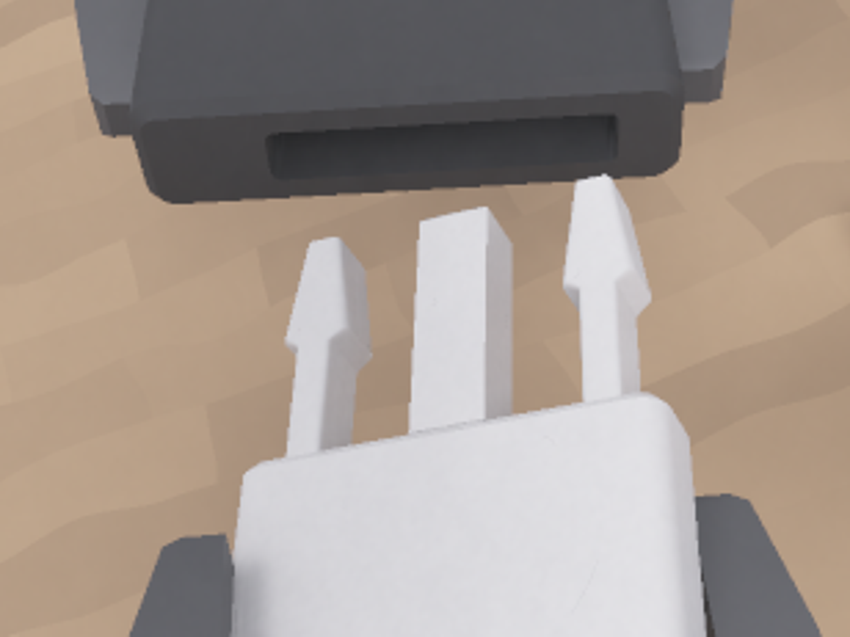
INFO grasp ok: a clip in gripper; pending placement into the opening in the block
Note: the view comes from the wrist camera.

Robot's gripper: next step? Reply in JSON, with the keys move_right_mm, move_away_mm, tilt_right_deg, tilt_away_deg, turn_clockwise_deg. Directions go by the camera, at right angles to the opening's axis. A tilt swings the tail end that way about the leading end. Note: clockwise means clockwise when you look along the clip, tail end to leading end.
{"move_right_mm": -1.8, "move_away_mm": -1.9, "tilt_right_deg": 3, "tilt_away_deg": -2, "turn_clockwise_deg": 20}
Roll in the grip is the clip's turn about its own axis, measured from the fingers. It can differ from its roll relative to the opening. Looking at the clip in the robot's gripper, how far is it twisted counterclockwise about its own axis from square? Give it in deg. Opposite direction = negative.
21
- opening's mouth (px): (443, 147)
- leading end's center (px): (466, 228)
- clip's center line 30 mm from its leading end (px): (458, 553)
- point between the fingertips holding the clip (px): (457, 531)
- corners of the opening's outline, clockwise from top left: (262, 133), (620, 113), (618, 160), (272, 180)
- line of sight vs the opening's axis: 49°
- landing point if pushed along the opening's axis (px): (463, 160)
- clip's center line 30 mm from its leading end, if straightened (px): (481, 545)
